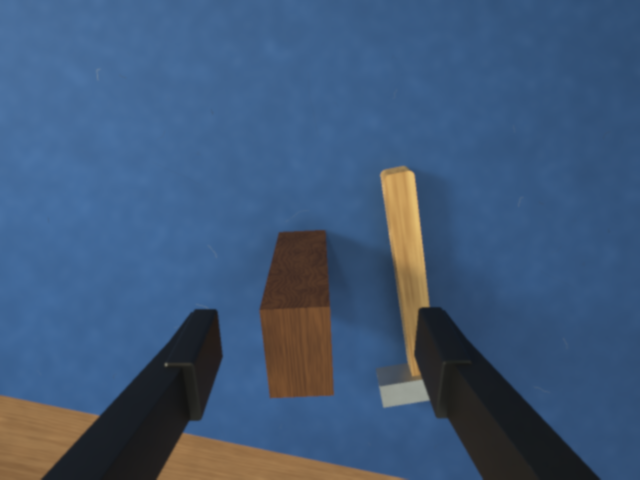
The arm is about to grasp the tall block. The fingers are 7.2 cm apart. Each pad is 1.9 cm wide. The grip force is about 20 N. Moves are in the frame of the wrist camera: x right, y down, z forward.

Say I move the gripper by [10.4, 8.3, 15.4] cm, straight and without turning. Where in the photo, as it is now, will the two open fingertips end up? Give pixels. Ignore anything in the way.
[409, 395] and [504, 394]

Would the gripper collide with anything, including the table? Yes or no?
Yes
